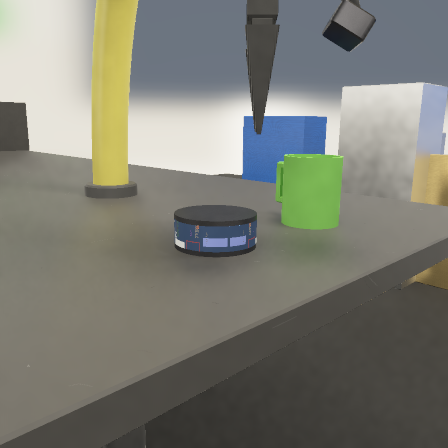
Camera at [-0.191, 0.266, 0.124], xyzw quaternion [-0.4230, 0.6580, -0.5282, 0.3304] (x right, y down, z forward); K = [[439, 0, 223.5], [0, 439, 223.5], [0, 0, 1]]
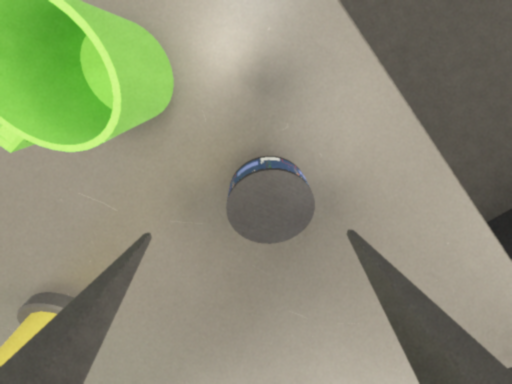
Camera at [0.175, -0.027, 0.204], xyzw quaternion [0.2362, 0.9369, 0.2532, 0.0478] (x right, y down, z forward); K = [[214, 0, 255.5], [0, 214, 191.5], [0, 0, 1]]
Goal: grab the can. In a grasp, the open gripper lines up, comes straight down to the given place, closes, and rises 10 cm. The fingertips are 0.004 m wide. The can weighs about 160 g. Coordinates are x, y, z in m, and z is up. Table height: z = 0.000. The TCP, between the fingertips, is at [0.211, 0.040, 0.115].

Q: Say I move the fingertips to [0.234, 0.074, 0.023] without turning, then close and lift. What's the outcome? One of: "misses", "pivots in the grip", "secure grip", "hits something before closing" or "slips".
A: hits something before closing

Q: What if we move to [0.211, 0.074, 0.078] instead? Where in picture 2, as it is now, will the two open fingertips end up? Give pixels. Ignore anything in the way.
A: [201, 231] and [339, 229]

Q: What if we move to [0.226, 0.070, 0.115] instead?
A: [165, 277] and [336, 273]

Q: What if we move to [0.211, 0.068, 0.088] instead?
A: [194, 235] and [342, 233]

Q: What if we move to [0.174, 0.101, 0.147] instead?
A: [269, 333] and [475, 326]

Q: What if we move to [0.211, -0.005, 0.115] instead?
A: [79, 165] and [319, 163]

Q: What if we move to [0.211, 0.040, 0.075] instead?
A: [174, 196] and [324, 194]

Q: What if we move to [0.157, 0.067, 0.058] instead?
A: [259, 182] and [393, 181]
